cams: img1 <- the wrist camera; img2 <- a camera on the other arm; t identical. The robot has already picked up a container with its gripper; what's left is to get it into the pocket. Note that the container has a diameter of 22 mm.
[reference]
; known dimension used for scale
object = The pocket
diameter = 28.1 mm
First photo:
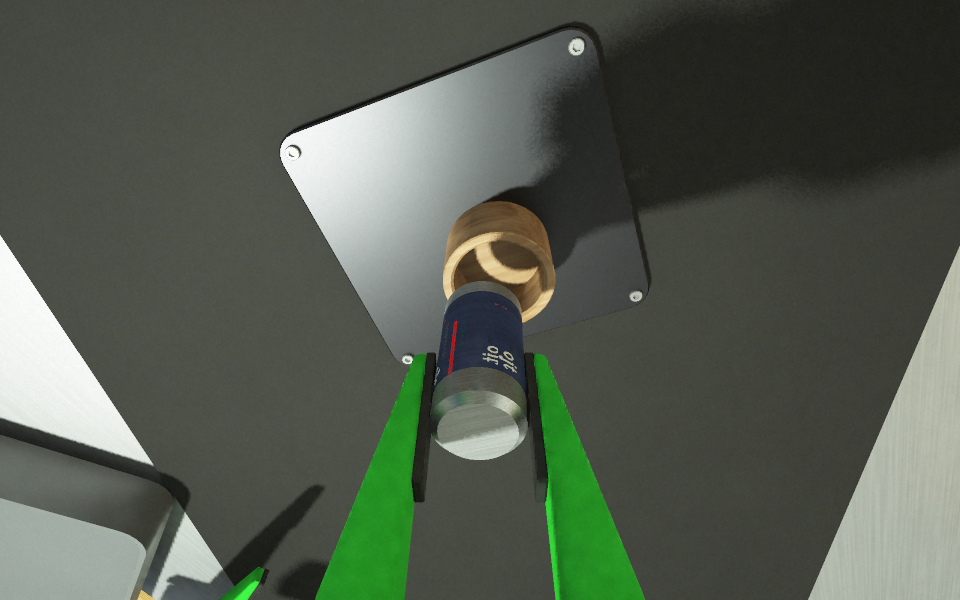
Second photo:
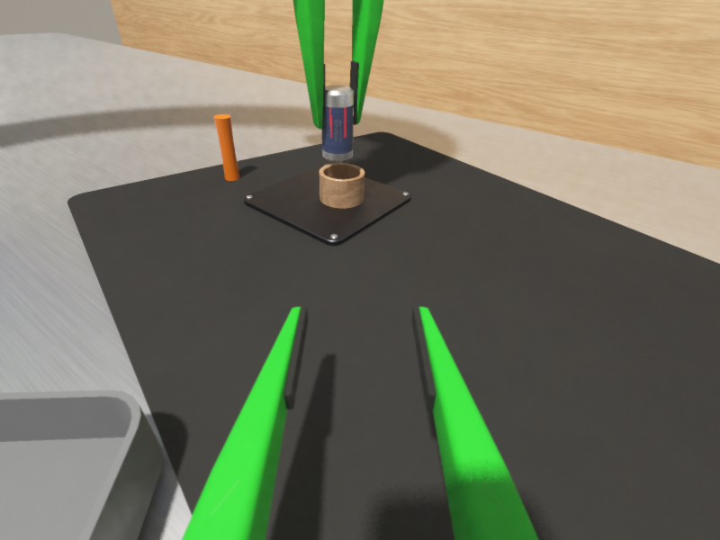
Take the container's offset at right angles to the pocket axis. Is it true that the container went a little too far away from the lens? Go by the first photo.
Yes
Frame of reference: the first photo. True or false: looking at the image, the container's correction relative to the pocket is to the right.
True
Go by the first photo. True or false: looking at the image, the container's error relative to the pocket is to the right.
False
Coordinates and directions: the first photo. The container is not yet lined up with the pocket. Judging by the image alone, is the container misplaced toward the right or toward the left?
Toward the left
